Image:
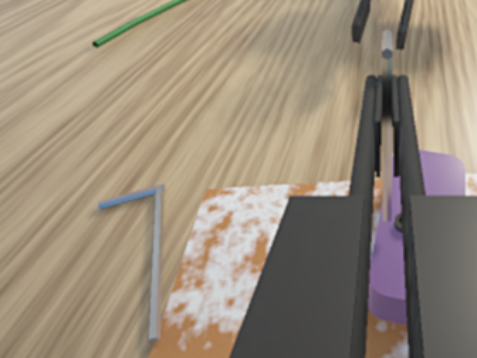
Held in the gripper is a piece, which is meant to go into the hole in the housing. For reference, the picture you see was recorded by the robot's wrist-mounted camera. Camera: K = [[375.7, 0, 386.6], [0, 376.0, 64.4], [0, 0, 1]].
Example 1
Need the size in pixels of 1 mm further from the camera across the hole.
2.0
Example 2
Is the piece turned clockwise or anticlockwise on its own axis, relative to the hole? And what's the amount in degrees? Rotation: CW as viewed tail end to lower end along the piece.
Can't tell exactly from this view: probably between 4° clockwise and 34° anticlockwise. I'd look again from closer, or from another side.
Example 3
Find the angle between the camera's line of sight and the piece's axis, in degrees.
49
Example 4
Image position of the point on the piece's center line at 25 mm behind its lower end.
[387, 168]
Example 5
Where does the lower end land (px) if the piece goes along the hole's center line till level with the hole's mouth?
[386, 225]
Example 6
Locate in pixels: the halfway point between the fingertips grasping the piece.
[387, 96]
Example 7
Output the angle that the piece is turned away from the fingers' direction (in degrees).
90
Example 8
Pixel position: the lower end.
[387, 219]
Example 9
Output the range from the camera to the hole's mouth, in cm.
17.7 cm
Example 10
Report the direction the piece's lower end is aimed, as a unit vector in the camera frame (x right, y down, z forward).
[0.00, 0.95, 0.32]
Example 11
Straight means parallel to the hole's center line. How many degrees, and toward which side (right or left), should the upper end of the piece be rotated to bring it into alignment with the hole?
5° to the right
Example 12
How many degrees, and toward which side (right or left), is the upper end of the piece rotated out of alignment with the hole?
5° to the left
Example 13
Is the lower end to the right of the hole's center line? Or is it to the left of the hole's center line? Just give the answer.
Left
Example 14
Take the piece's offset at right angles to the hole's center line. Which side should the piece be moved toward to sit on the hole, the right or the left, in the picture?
right
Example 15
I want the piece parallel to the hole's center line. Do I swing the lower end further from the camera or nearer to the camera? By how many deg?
13° further
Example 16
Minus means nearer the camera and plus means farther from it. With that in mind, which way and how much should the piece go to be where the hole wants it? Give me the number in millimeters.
+3.5 mm
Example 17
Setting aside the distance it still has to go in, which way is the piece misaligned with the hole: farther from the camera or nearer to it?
Nearer
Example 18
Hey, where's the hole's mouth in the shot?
[403, 220]
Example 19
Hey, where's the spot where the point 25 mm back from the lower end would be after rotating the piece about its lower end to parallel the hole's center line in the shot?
[391, 179]
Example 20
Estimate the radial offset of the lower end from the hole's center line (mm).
7.9
